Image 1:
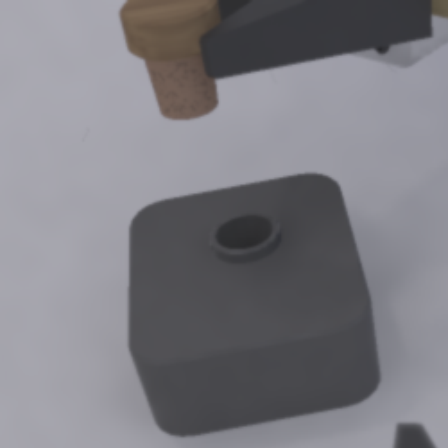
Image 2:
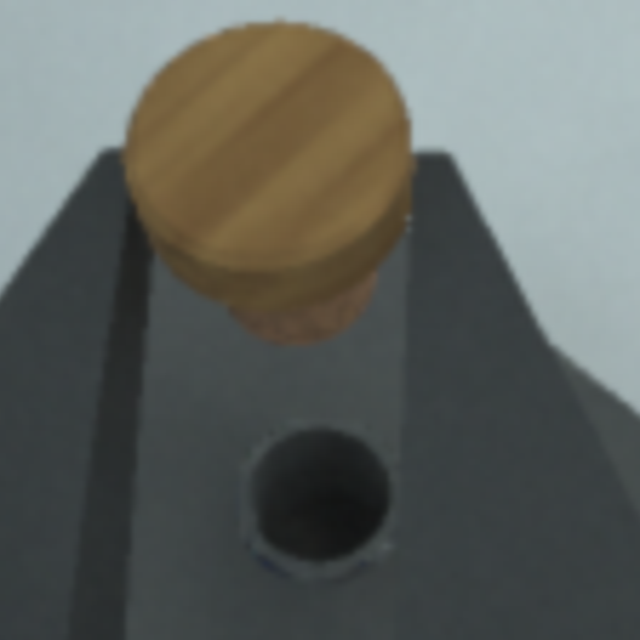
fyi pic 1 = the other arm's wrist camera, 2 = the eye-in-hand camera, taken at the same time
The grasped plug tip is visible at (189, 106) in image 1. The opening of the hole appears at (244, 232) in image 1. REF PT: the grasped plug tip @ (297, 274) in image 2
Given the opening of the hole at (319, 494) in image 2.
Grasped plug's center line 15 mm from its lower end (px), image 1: (177, 49)
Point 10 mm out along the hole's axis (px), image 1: (237, 202)
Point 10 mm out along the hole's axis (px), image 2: (311, 465)
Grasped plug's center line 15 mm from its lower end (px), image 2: (280, 201)
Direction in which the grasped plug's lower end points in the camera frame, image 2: [-0.01, 0.49, 0.87]
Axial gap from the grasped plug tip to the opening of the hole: 43 mm
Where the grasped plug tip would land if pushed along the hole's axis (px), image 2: (333, 436)
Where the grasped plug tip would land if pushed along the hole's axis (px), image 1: (223, 243)
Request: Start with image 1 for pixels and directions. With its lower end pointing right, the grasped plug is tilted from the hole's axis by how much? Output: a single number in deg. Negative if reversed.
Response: -1.8
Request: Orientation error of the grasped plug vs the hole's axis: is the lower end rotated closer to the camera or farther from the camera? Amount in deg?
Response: 1.4 degrees closer
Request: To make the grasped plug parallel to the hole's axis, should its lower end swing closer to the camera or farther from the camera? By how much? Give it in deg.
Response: 1.4 degrees farther
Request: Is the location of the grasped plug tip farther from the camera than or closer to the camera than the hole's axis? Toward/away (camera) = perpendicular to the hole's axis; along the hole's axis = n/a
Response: Closer
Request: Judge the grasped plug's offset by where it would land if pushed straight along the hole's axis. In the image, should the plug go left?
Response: No
